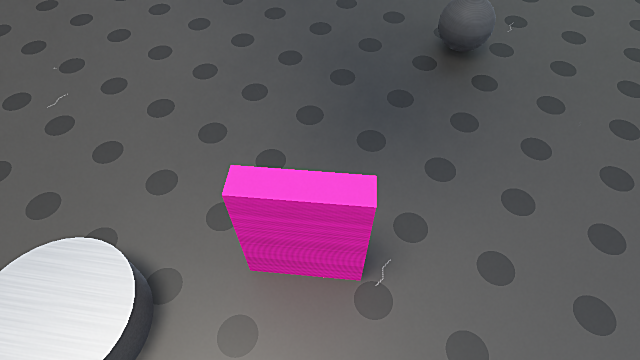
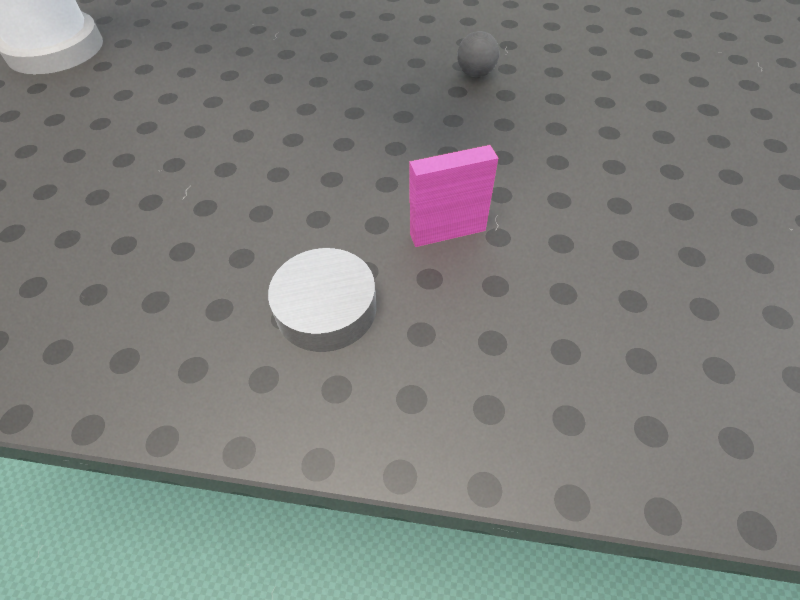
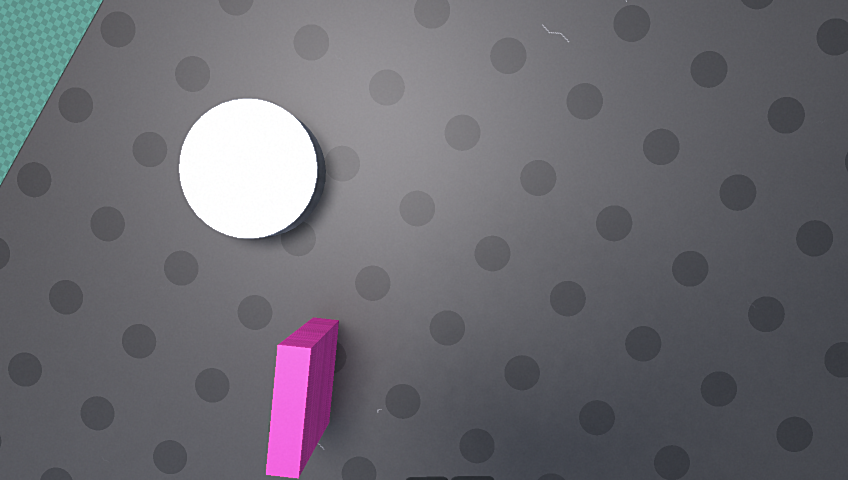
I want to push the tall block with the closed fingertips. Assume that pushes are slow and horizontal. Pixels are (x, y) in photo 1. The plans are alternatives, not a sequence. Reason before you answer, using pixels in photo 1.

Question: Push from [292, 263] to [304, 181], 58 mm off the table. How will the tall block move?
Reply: Center of mass: [304, 230]
The push is 58 mm up, and the edge of the base is 6 mm past the center of mass.
Tipping takes table friction over about 0.1, and most tables have more.
Answer: It starts to tip over.

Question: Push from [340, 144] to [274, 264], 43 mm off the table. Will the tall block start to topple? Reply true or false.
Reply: Center of mass: [304, 230]
The push is 43 mm up, and the edge of the base is 8 mm past the center of mass.
Tipping takes table friction over about 0.2, and most tables have more.
Answer: true
